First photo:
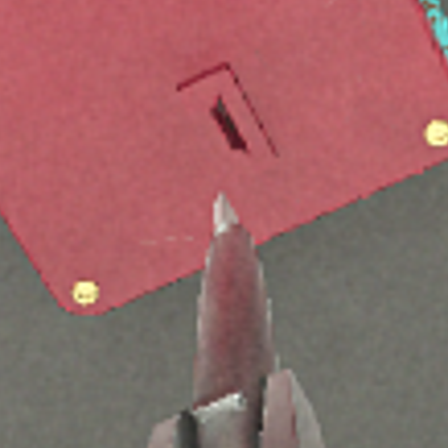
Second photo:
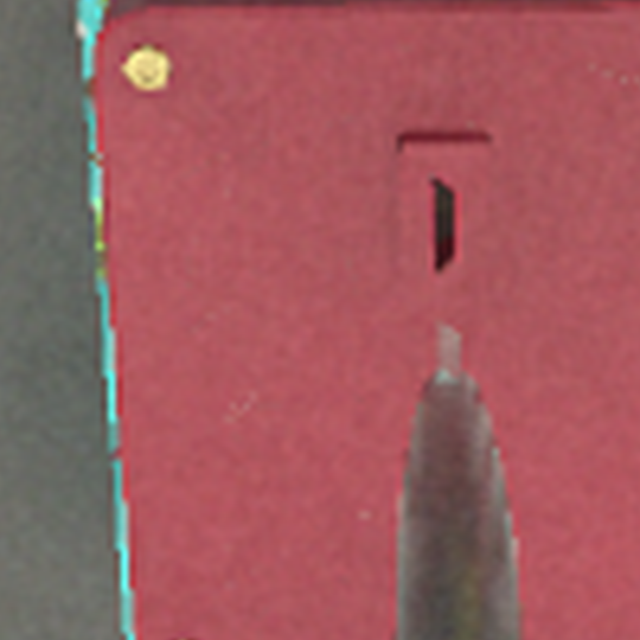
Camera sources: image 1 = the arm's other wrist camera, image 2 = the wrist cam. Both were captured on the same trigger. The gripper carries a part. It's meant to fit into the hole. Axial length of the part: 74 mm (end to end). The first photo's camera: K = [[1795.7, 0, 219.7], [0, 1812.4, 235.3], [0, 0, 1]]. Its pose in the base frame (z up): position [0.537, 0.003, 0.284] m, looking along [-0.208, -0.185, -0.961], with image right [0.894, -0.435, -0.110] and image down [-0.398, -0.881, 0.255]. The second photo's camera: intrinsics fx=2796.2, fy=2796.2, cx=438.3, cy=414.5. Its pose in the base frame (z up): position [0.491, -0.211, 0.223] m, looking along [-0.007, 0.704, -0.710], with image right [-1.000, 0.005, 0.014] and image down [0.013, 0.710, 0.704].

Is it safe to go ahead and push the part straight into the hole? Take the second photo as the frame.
Yes. It's lined up and straight, so slide it straight in.
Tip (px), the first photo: (231, 219)
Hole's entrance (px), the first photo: (228, 128)
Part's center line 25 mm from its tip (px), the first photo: (235, 316)
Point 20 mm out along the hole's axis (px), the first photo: (230, 190)
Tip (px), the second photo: (449, 366)
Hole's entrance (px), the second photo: (444, 227)
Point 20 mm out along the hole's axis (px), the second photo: (448, 321)
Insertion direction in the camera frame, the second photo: [-0.01, -0.49, 0.87]
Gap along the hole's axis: 28.6 mm
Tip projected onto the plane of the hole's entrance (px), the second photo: (444, 227)
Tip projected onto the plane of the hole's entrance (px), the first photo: (228, 128)
